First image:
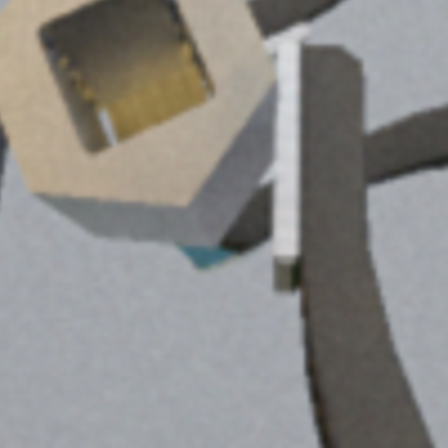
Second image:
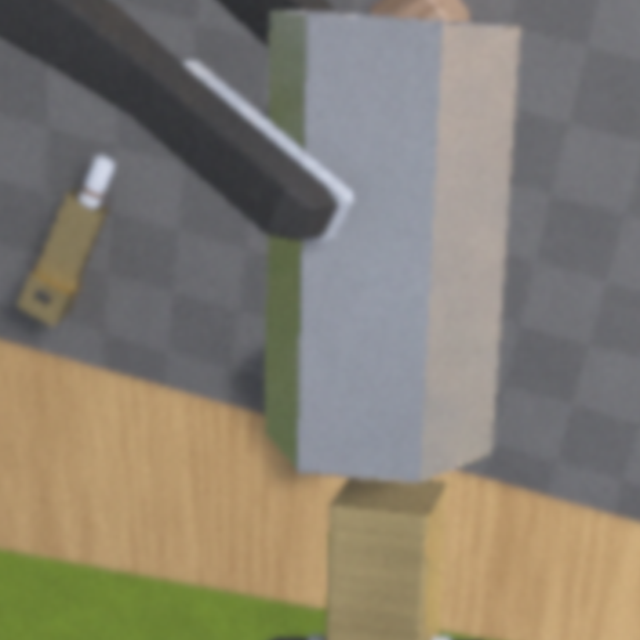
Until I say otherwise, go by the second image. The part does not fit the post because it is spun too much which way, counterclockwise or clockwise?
counterclockwise

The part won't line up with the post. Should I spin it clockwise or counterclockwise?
Spin it 4° clockwise.

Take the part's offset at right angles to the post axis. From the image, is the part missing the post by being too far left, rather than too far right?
Yes

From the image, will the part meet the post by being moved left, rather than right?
No
